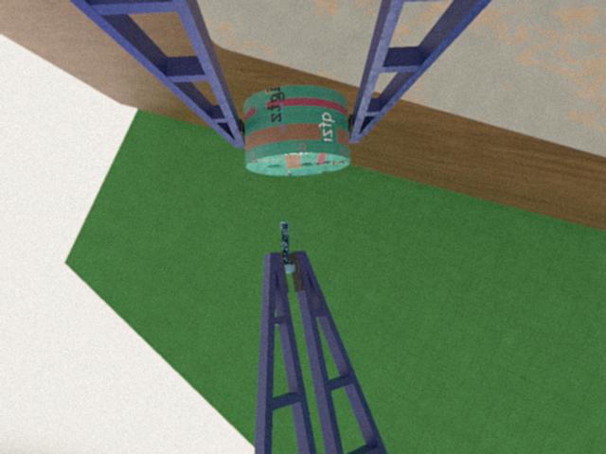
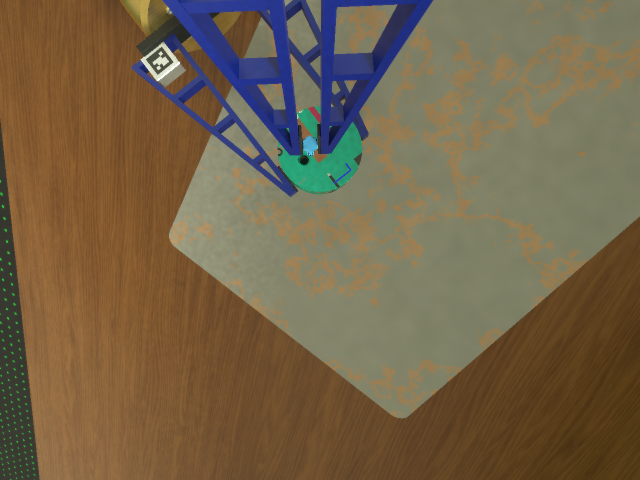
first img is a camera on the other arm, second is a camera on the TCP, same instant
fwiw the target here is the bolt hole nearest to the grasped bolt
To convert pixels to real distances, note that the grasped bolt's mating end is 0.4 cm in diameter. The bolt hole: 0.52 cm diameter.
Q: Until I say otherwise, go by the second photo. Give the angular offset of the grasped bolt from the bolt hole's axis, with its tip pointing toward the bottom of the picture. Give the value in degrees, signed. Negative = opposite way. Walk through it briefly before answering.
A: Tip at (310, 152)
20 mm back along its center line: (310, 144)
If it were straight, that would be at (310, 144)
The difference has a component of 0.0 px toward the bottom of the picture
At about 2.41 px/mm, that's 0.0 / 2.41 = 0.0 mm
Its tail end leans asin(0.0 / 20) = 0° that way
So: 0

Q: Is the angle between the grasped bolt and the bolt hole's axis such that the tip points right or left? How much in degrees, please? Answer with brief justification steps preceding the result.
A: Tip at (310, 152)
20 mm back along its center line: (310, 144)
If it were straight, that would be at (310, 144)
The difference has a component of 0.0 px left
At about 2.38 px/mm, that's 0.0 / 2.38 = 0.0 mm
Its tail end leans asin(0.0 / 20) = 0° that way
So: 0°

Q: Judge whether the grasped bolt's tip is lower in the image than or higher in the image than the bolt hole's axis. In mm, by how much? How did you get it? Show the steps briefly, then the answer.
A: Tip at (310, 152), bolt hole at (303, 159)
Gap along the axis ≈ 24.6 mm
Pushed straight in, it lands at (310, 159)
Its miss has a component of 0.3 px toward the top of the picture
Scale that way ≈ 1.9 px/mm
Offset = 0.3 / 1.9 = 0.2 mm
So: Higher, 0.2 mm

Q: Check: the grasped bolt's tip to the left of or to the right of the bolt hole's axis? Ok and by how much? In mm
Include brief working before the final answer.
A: Tip at (310, 152), bolt hole at (303, 159)
Gap along the axis ≈ 24.6 mm
Pushed straight in, it lands at (310, 159)
Its miss has a component of 6.9 px right
Scale that way ≈ 1.88 px/mm
Offset = 6.9 / 1.88 = 3.7 mm
So: Right, 3.7 mm
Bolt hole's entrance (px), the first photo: (274, 166)
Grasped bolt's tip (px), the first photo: (284, 222)
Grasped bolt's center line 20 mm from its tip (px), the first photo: (286, 268)
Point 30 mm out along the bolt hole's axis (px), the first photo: (277, 235)
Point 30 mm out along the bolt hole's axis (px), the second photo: (302, 150)
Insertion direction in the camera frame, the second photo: [-0.02, -0.06, 1.00]
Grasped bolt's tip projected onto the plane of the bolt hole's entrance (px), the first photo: (282, 167)
